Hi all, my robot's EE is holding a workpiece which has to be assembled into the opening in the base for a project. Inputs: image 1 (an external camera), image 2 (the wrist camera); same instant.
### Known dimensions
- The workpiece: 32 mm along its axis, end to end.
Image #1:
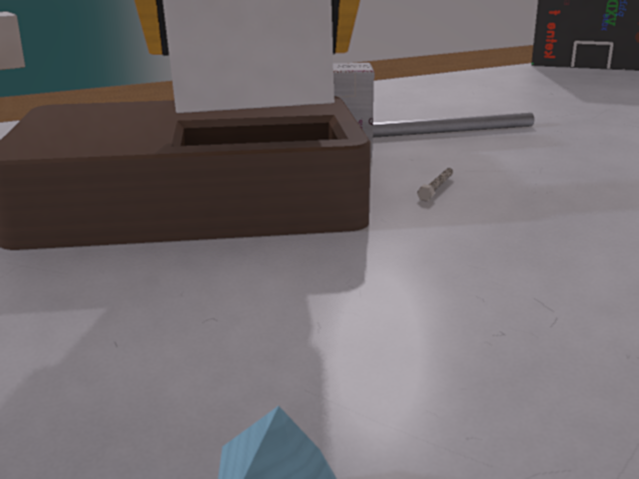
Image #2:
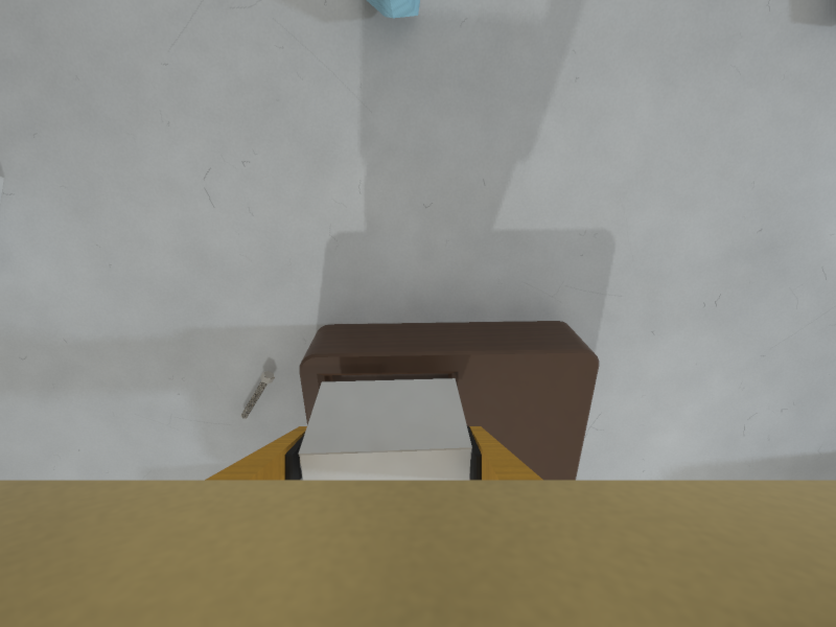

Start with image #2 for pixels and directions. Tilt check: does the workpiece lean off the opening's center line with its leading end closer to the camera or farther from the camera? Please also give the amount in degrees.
closer, 1°

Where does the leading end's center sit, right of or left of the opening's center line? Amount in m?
right, 0.0002 m

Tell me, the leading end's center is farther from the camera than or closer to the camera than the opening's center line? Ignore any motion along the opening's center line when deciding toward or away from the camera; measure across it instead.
closer

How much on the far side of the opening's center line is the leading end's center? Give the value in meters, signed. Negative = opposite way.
-0.0077
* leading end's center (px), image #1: [254, 99]
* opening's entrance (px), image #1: [258, 129]
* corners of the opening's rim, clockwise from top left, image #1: [183, 121], [328, 116], [340, 137], [178, 144]
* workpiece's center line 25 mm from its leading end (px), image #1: [247, 8]
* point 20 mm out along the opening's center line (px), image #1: [255, 62]
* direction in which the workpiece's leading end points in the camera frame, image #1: [0.04, 0.92, 0.39]
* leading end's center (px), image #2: [389, 408]
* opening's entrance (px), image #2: [389, 407]
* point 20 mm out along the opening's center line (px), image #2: [386, 445]
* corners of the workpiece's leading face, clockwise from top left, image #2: [321, 381], [454, 378], [452, 432], [328, 436]
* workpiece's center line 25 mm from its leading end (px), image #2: [388, 464]
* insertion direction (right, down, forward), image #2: [-0.02, -0.39, 0.92]
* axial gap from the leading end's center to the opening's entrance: 0.0108 m
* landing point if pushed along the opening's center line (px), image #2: [391, 389]
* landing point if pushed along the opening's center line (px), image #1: [256, 136]

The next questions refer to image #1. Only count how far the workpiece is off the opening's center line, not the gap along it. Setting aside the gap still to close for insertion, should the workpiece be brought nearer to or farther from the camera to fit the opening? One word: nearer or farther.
farther

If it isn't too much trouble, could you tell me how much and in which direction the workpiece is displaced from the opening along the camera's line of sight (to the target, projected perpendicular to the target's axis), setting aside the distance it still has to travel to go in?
7.7 mm toward the camera
